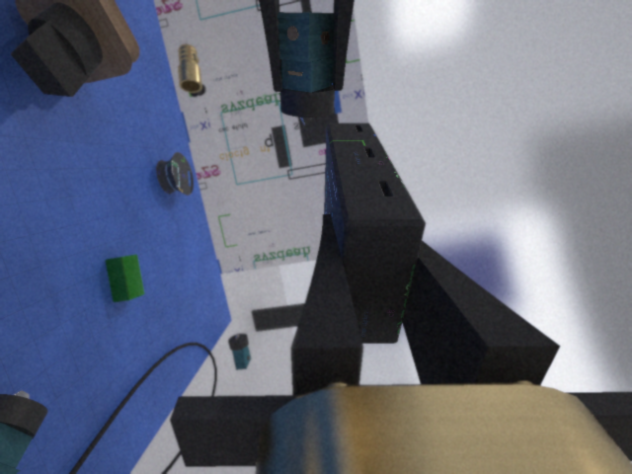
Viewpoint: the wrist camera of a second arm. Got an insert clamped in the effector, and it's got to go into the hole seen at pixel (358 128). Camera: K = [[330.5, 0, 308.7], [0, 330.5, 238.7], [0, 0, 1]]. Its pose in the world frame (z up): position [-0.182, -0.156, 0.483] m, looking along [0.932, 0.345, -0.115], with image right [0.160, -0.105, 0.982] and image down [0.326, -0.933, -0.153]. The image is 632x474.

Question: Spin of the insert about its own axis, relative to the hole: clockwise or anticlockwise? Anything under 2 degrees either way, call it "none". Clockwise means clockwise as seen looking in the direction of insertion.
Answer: Clockwise
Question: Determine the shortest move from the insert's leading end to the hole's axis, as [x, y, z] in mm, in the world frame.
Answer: [5.5, -0.8, 25.3]
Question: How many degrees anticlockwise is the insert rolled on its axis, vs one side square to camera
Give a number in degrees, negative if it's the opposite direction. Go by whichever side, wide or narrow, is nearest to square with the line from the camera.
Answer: -30
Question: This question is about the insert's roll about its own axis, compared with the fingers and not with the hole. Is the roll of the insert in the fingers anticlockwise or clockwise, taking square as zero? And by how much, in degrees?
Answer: Clockwise, 31 degrees
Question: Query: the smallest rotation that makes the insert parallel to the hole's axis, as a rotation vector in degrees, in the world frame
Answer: [-1, -1, 0]
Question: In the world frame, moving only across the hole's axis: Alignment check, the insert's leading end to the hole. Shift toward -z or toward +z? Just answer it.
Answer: +z
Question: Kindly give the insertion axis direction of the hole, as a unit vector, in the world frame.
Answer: [0.80, -0.57, -0.19]
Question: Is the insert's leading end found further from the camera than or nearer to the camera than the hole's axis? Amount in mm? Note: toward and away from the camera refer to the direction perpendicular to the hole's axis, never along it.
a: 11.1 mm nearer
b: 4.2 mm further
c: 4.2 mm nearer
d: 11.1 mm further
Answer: c
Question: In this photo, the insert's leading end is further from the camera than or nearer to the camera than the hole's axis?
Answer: Nearer
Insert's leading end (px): (306, 123)
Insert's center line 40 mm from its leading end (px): (308, 26)
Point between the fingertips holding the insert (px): (308, 87)
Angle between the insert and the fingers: 5 degrees
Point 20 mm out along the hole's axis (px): (362, 84)
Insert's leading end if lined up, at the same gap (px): (359, 122)
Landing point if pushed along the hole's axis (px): (307, 129)
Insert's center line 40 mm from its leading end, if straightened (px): (306, 26)
